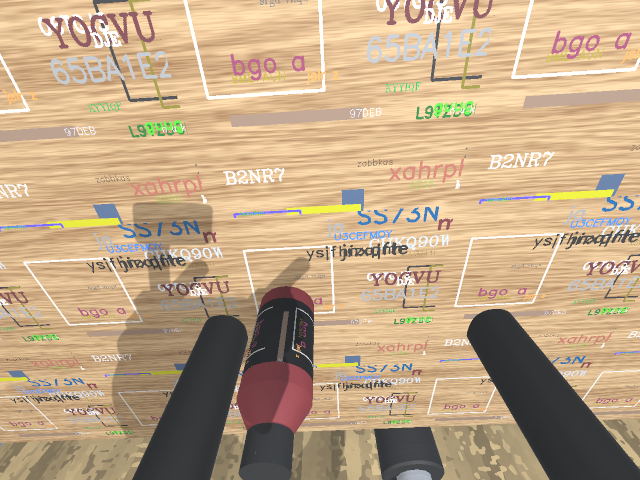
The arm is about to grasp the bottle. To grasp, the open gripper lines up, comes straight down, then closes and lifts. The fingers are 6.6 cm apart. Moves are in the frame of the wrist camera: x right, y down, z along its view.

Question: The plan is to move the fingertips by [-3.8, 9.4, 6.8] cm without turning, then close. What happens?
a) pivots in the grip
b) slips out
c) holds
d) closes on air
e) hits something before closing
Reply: c
